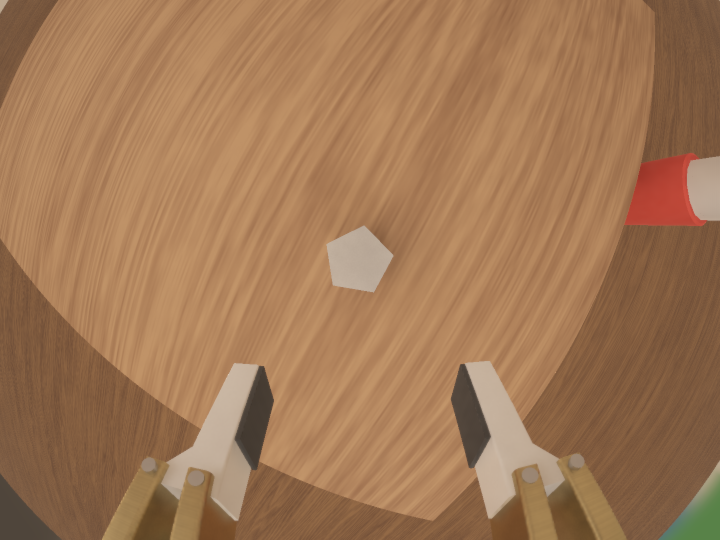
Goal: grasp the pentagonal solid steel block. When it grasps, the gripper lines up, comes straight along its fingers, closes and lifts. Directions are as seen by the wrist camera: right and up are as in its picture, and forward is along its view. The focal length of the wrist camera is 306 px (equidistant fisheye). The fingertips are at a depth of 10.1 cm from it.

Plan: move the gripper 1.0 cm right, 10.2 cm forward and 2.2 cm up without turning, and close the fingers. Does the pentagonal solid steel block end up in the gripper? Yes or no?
No

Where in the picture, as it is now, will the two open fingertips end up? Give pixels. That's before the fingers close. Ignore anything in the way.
(327, 298) and (425, 296)
